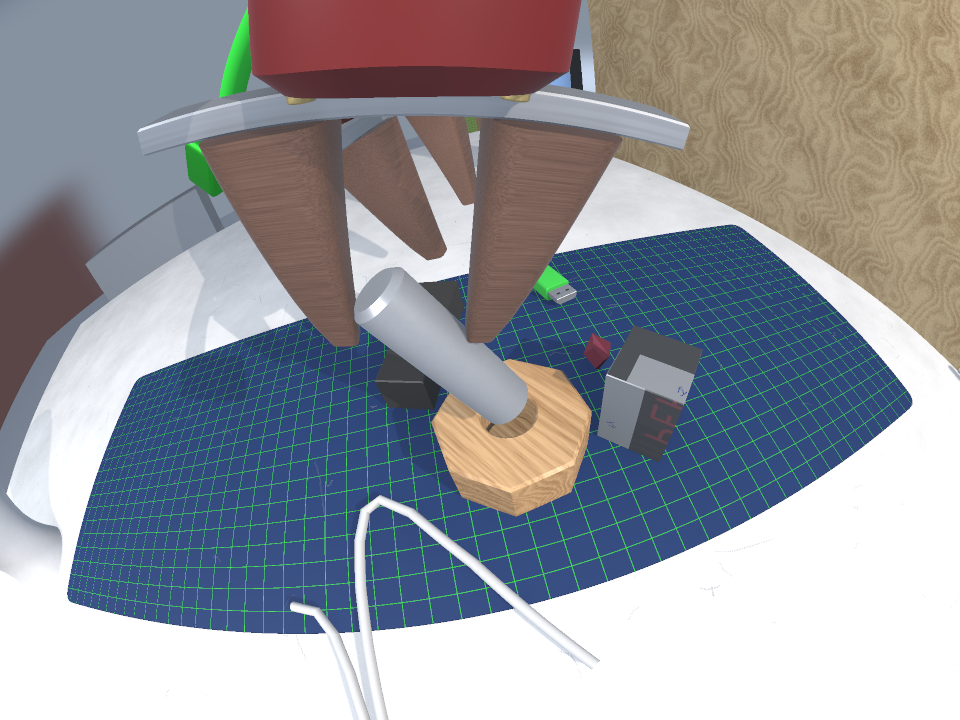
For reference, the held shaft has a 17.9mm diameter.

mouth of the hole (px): [508, 412]
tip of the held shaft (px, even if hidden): [508, 402]
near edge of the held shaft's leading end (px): [511, 419]
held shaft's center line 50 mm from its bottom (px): [404, 316]
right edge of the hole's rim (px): [535, 408]
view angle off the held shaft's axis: 44°
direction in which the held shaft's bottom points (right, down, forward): [0.59, 0.52, 0.62]
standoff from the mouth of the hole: 12.1 mm
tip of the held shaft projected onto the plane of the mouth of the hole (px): [511, 422]
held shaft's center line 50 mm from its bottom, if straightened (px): [487, 280]
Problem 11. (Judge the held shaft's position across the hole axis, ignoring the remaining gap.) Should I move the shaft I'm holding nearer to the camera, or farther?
I should move it farther.
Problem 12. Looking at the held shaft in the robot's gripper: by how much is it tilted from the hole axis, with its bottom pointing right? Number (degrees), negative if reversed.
27
